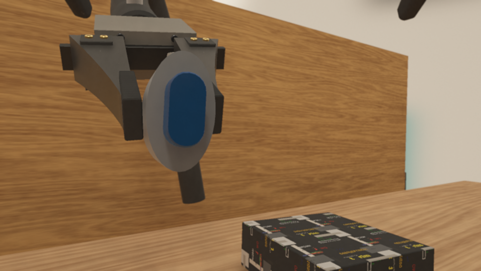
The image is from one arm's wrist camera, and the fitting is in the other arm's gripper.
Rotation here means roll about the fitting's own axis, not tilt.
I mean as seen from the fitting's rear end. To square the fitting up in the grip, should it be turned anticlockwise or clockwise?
clockwise
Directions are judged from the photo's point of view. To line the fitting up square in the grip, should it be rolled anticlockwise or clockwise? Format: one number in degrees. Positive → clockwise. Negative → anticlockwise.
-7
